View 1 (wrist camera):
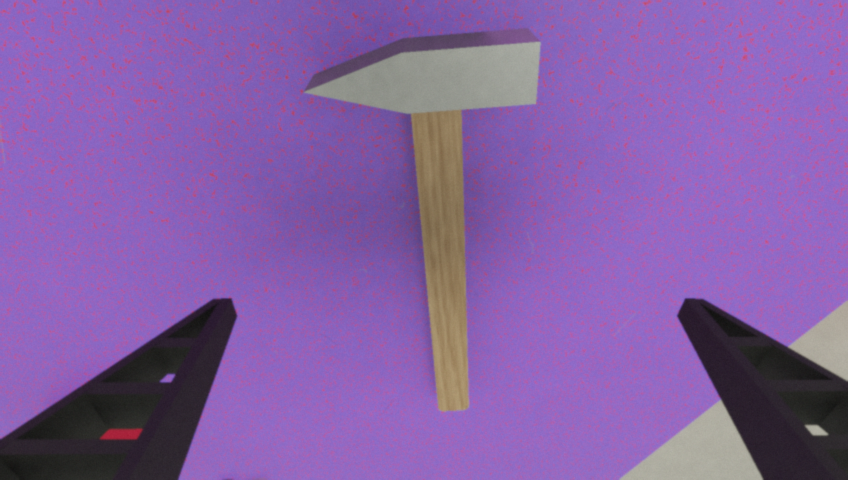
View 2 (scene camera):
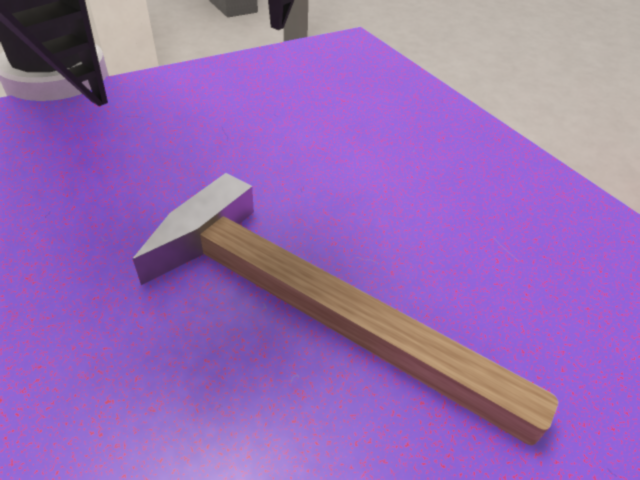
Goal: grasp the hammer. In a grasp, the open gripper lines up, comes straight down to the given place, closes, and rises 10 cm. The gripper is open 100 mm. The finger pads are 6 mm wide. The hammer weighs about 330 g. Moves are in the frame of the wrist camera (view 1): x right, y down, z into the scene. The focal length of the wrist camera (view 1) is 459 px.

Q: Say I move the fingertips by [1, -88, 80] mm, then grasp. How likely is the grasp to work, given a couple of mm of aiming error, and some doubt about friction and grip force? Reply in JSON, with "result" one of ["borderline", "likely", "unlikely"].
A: {"result": "unlikely"}

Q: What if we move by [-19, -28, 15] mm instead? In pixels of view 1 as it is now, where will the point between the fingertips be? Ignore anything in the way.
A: [380, 190]

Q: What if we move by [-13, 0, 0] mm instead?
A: [400, 307]
